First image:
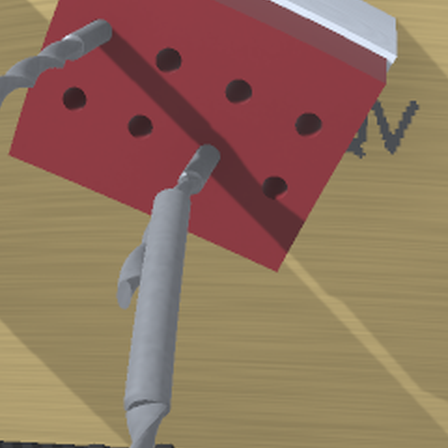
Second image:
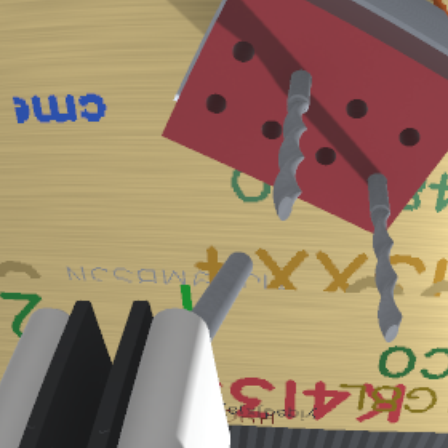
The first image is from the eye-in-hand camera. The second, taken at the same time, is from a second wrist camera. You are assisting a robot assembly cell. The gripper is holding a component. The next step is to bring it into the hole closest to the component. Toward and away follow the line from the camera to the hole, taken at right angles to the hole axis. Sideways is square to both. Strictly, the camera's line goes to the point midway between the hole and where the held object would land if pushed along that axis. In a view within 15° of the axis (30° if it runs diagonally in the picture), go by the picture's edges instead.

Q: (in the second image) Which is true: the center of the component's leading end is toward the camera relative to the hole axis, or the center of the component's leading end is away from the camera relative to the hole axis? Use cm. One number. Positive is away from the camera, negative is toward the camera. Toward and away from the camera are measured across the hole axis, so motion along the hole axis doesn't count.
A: -0.01
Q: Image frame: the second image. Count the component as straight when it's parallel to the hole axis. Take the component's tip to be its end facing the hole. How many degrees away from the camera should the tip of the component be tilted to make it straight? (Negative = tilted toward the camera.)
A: -14°
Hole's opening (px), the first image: [238, 92]
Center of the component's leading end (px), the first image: [172, 200]
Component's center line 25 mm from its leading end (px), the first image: [148, 392]
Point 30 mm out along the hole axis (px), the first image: [193, 155]
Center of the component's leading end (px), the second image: [240, 263]
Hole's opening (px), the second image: [271, 129]
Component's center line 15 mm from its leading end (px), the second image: [211, 310]
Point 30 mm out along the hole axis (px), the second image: [256, 213]
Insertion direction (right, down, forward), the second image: [0.00, -0.67, 0.74]
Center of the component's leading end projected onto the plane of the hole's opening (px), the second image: [267, 128]
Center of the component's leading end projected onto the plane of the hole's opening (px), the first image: [244, 93]
